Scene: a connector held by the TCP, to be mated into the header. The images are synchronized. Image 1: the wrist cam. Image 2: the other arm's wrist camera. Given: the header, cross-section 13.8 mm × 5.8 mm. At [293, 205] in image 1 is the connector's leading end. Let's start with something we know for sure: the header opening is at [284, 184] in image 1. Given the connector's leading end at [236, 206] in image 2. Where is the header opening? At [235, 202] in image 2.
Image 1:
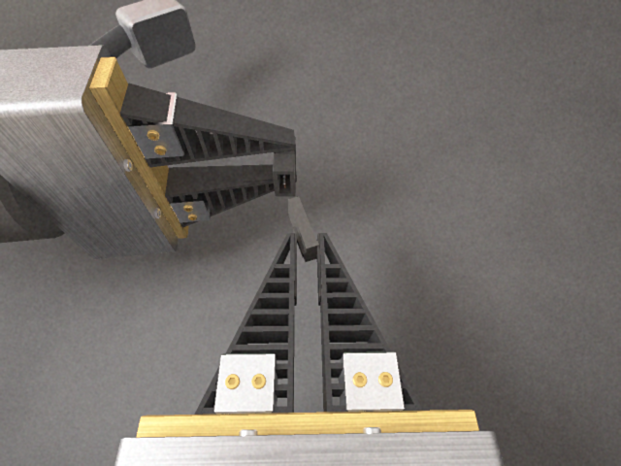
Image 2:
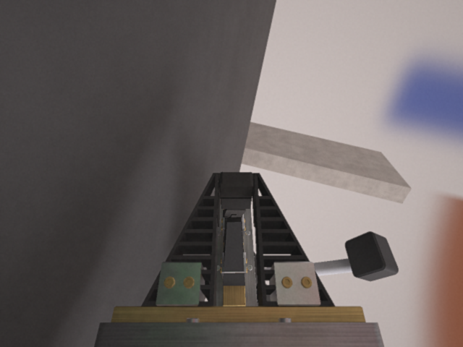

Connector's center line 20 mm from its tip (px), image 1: [307, 243]
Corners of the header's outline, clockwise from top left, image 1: [277, 174], [289, 174], [291, 193], [279, 193]
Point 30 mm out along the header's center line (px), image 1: [281, 238]
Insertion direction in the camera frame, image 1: [-0.01, -0.84, 0.54]
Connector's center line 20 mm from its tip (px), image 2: [233, 212]
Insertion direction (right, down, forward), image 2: [0.00, -0.63, -0.78]
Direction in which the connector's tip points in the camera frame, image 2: [0.10, -0.34, -0.93]
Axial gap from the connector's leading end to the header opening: 12.9 mm
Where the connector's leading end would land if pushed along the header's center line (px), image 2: [236, 195]
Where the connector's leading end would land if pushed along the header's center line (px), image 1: [293, 183]

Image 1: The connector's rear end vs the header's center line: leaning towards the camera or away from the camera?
Away

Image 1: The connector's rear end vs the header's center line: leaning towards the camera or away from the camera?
Away

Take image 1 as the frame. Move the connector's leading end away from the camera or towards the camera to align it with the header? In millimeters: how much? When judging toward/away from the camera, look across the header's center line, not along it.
Away, 0.8 mm

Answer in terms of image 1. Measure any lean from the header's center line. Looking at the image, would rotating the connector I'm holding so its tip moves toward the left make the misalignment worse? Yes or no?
Yes

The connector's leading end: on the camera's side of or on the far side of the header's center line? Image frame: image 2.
Far side

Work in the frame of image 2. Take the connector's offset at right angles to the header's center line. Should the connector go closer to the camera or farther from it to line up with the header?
Closer
